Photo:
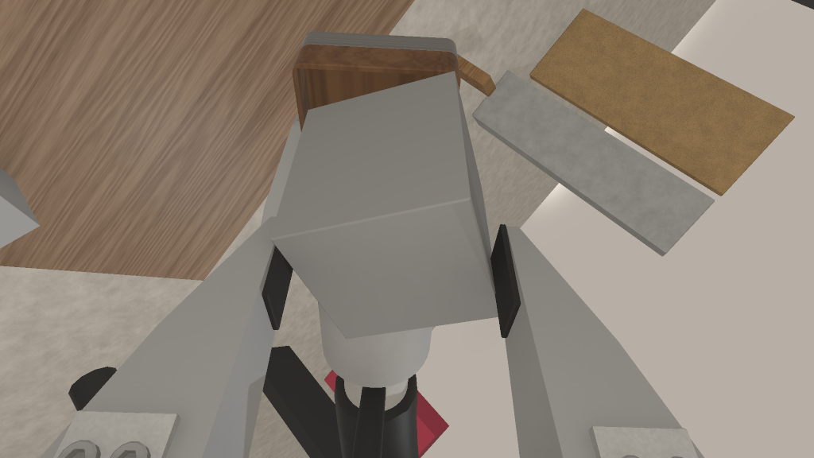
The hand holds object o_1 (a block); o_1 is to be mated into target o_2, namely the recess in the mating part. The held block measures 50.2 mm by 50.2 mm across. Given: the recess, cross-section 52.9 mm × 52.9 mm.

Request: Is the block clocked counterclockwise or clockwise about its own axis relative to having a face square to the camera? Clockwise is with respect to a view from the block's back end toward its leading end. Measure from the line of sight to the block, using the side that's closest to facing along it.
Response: counterclockwise
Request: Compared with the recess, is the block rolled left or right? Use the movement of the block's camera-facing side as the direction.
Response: left
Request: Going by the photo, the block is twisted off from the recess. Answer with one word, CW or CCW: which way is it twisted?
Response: CCW
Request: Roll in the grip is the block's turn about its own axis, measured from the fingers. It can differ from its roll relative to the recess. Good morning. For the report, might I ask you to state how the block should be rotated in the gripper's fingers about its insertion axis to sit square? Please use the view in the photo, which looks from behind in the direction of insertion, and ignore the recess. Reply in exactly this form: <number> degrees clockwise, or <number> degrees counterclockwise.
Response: 19 degrees clockwise
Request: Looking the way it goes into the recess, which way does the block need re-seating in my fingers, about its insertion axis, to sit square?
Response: Clockwise
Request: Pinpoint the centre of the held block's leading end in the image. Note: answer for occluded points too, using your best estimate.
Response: [401, 150]
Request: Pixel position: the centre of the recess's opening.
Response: [376, 137]
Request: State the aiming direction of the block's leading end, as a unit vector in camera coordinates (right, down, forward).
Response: [0.01, -0.73, 0.69]
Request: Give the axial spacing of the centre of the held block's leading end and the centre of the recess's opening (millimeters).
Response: 7.5
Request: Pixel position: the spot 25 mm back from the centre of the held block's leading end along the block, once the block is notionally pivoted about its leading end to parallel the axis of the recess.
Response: [399, 198]
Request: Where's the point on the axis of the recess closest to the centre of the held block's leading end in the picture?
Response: [375, 150]
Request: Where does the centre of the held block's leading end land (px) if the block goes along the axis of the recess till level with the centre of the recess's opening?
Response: [401, 138]
